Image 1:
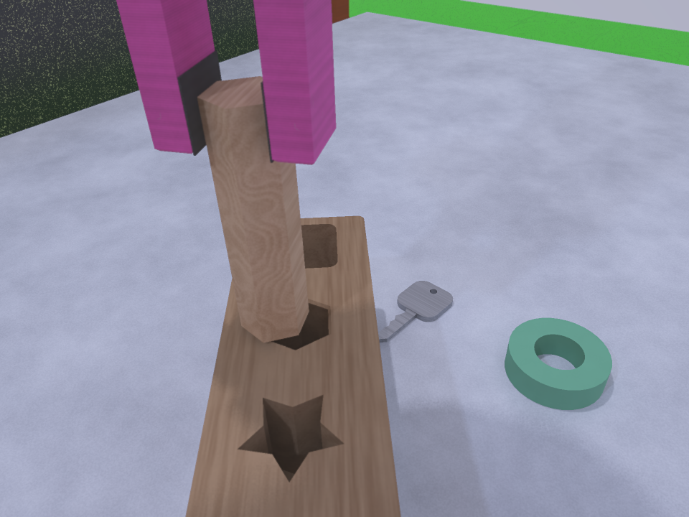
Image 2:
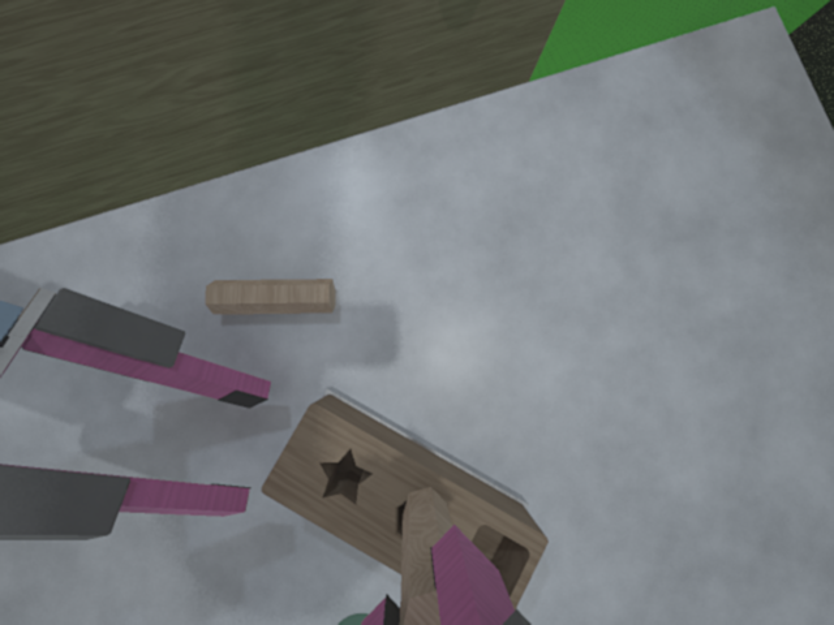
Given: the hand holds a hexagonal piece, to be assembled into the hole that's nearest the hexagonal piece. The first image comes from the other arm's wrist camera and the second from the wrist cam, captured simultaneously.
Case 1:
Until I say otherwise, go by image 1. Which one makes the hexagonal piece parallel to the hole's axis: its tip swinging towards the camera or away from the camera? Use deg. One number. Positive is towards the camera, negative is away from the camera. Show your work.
Tip at (275, 318)
50 mm back along its center line: (258, 199)
If it were straight, that would be at (258, 199)
The difference has a component of 0.0 px towards the camera
At about 1.66 px/mm, that's 0.0 / 1.66 = 0.0 mm
Its back end leans asin(0.0 / 50) = 0° that way
Answer: 0

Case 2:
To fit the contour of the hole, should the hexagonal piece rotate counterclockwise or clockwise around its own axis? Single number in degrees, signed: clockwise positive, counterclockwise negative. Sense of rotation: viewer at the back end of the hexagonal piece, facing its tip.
-16

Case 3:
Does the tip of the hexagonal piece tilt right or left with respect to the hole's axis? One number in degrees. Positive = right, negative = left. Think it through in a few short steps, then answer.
Tip at (275, 318)
50 mm back along its center line: (258, 199)
If it were straight, that would be at (258, 199)
The difference has a component of 0.0 px left
At about 3.29 px/mm, that's 0.0 / 3.29 = 0.0 mm
Its back end leans asin(0.0 / 50) = 0° that way
Answer: 0
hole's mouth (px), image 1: (296, 321)
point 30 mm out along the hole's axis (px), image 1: (289, 255)
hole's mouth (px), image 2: (418, 520)
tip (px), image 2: (425, 509)
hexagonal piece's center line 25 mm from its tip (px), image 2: (427, 532)
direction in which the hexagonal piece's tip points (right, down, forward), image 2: [-0.02, 0.10, 0.99]
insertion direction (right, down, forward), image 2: [-0.02, 0.10, 0.99]
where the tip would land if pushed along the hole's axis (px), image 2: (424, 508)
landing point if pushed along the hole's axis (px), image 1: (276, 322)

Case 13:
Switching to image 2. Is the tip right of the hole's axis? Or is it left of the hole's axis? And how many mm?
4.1 mm right
